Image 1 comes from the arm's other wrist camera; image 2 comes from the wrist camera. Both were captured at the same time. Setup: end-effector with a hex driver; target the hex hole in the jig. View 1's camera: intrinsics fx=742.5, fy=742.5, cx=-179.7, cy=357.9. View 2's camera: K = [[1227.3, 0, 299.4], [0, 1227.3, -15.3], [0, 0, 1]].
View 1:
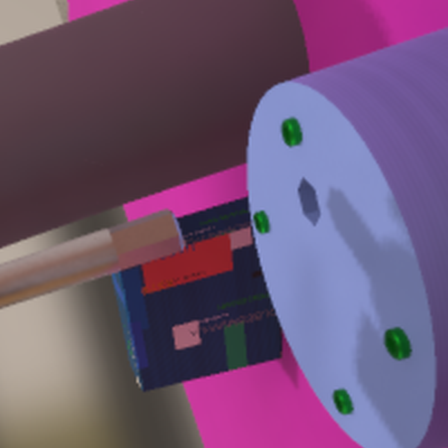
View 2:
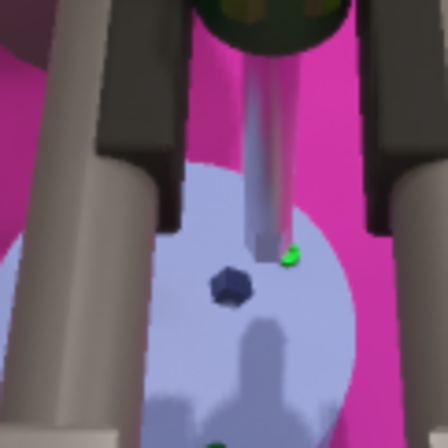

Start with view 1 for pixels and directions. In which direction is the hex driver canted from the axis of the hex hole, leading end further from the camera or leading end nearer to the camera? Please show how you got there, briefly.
If it were straight, the hex driver would be seen about 79° from end-on
It's seen about 83° from end-on
Its rear end leans 83 - 79 = 4° further from the camera, so its leading end points nearer to the camera
Answer: nearer

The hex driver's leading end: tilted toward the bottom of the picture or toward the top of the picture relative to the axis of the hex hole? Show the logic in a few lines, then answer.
Leading end at (177, 228)
20 mm back along its center line: (53, 269)
If it were straight, that would be at (52, 265)
The difference has a component of 3.3 px toward the bottom of the picture
At about 5.85 px/mm, that's 3.3 / 5.85 = 0.6 mm
Its rear end leans asin(0.6 / 20) = 2° that way, so its leading end points toward the top of the picture
Answer: up

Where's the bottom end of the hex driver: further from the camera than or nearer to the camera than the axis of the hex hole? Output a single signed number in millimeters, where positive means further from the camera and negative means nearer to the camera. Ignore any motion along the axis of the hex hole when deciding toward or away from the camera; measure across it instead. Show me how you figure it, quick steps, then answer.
View 1: leading end at (177, 228), hex hole at (308, 202)
View 2: leading end at (267, 245), hex hole at (231, 287)
Let g be the gap along the axis, d the offset away from view 1's camera, and s the offset downward in view 1
s ≈ -1.9 mm
In view 1 it looks 18.0 mm out along the axis: 0.95 g + 0.32 d = 18.0
In view 2 it looks 5.0 mm across the axis (right is positive): -0.77 d - 0.63 s = 5.0
Solving: g = 20.6 mm, d = -4.9 mm
Answer: -4.9

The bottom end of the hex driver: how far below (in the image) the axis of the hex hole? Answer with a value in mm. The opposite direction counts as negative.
-1.9

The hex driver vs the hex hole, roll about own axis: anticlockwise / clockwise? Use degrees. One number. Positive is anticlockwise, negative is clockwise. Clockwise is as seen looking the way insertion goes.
18
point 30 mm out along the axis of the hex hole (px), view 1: (116, 258)
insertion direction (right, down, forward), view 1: [0.92, -0.27, -0.28]
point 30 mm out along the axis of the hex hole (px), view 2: (240, 204)
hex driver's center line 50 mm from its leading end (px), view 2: (271, 58)
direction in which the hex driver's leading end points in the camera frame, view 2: [-0.03, 0.64, 0.77]
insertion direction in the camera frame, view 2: [-0.09, 0.62, 0.78]
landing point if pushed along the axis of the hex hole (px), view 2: (259, 299)
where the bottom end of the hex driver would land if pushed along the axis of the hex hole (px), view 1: (317, 186)

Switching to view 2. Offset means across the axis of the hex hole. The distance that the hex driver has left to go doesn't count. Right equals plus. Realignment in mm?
-5.1 mm

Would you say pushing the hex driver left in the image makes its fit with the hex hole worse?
No
